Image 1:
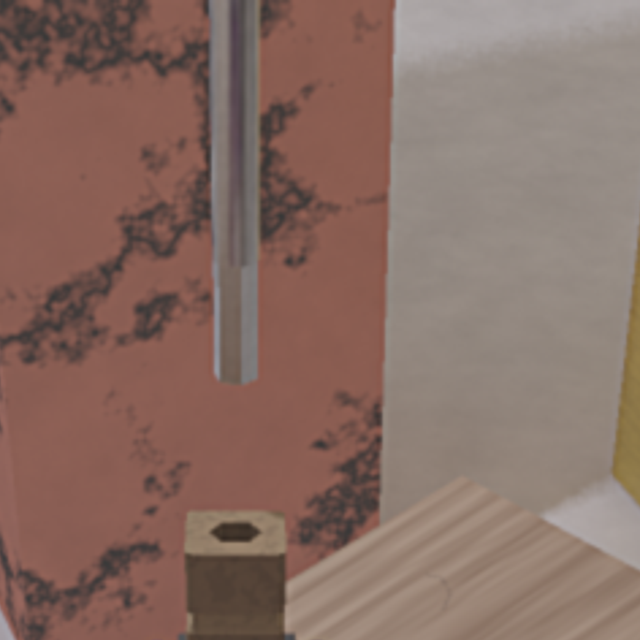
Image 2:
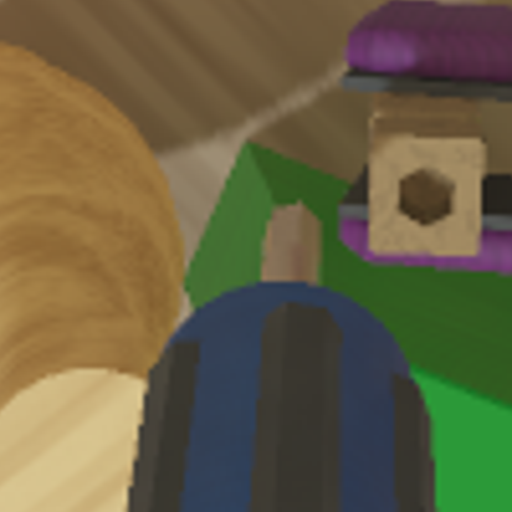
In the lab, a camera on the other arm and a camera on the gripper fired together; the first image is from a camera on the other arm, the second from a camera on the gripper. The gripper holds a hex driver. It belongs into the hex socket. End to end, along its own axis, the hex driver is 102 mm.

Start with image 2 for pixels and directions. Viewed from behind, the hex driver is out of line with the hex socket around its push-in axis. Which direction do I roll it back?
Counterclockwise
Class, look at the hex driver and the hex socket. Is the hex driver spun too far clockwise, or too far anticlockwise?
clockwise
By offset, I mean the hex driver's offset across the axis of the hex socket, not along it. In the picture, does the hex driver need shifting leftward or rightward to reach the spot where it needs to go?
It needs shifting rightward.
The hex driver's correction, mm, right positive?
8.7 mm
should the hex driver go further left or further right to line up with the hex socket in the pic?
further right
